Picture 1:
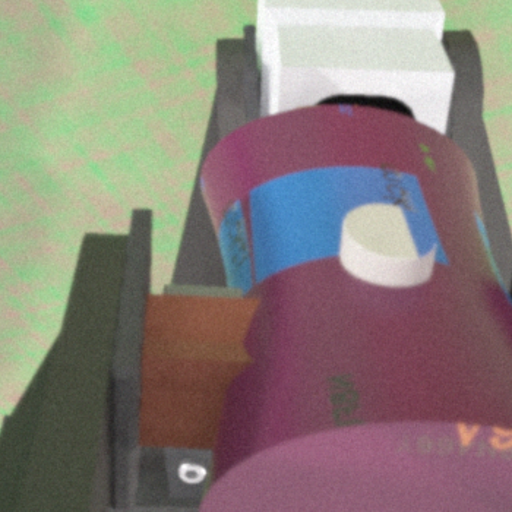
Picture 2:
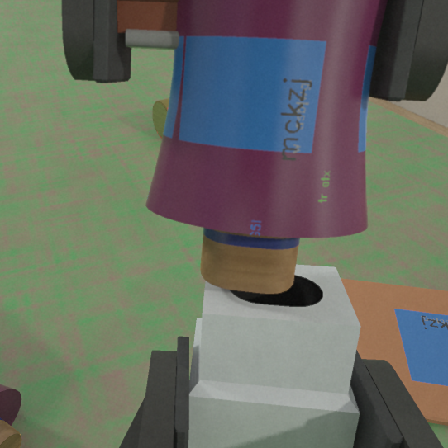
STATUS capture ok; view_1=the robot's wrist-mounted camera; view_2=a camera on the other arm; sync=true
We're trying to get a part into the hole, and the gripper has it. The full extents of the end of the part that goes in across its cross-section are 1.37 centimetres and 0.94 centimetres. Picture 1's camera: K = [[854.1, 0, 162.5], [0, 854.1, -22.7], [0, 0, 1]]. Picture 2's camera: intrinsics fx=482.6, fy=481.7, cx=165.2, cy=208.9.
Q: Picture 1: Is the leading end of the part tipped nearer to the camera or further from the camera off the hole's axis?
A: Further

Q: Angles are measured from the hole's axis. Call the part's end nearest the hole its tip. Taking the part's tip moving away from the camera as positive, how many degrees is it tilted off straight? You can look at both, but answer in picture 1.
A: 5°

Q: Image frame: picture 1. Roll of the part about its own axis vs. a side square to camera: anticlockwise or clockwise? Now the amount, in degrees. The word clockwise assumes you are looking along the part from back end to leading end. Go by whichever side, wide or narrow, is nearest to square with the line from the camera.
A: Clockwise, 17°

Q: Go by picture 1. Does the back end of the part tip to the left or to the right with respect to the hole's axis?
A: Right

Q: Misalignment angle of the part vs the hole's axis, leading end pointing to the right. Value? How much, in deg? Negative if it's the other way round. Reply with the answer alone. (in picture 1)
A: -3

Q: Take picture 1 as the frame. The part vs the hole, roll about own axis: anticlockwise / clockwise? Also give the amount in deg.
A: Clockwise, 1°
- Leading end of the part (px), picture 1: (325, 137)
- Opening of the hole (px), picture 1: (360, 126)
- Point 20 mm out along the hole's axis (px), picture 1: (385, 237)
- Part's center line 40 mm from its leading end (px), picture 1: (390, 393)
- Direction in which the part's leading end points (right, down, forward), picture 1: [0.05, -0.34, 0.94]
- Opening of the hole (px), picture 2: (274, 288)
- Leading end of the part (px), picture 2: (245, 278)
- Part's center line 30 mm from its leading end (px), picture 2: (269, 67)
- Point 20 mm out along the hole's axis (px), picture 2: (289, 158)
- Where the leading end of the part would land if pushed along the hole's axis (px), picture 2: (245, 288)
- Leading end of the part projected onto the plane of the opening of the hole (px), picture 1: (324, 129)

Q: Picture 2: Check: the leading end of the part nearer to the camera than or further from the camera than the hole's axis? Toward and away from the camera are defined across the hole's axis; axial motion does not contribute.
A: Nearer
